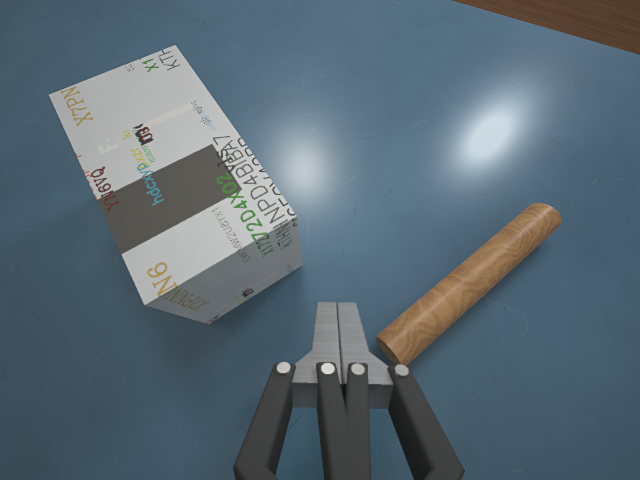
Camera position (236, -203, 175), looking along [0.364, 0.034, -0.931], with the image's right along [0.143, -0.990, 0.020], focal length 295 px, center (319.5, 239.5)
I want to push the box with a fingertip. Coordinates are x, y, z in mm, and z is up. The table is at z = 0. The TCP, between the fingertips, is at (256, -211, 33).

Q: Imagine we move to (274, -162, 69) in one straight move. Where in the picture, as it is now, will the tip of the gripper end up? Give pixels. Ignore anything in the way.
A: (222, 235)

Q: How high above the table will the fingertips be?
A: 69 mm

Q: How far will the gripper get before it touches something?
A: About 41 mm
